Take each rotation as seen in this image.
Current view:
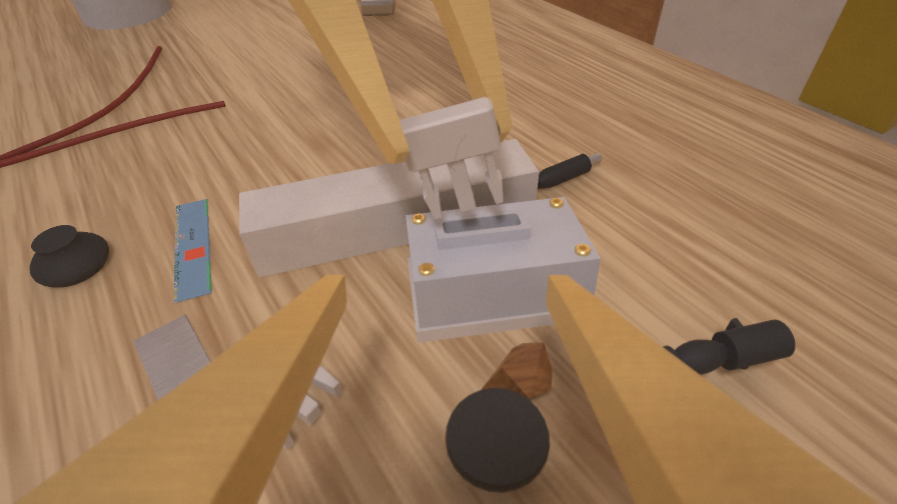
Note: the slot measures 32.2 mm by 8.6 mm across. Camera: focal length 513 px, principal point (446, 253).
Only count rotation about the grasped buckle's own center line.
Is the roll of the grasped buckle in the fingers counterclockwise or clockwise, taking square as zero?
clockwise
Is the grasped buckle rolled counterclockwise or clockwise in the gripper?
clockwise
